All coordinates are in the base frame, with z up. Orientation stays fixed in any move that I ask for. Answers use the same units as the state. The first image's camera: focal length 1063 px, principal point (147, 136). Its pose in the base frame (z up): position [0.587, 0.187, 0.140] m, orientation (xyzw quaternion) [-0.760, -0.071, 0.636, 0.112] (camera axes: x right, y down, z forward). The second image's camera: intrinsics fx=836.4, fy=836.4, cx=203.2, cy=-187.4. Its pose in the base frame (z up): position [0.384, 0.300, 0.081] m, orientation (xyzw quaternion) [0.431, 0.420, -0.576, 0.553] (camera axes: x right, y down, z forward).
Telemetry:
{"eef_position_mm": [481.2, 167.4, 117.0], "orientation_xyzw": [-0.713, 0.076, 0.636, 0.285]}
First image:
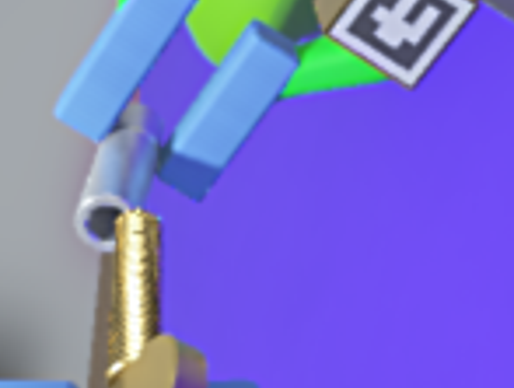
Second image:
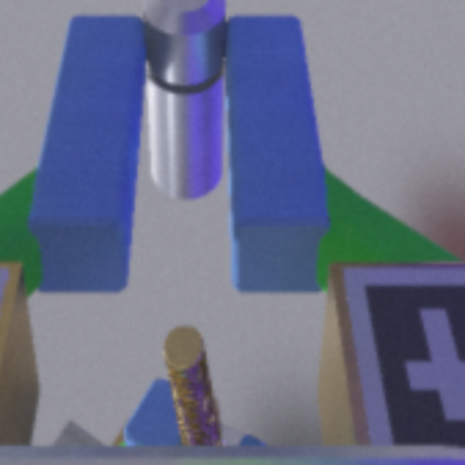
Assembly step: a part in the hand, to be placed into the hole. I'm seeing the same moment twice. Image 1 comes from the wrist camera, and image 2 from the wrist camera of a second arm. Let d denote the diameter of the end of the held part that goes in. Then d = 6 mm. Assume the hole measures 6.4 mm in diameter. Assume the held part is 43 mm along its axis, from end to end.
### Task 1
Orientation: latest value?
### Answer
[-0.713, 0.076, 0.636, 0.285]
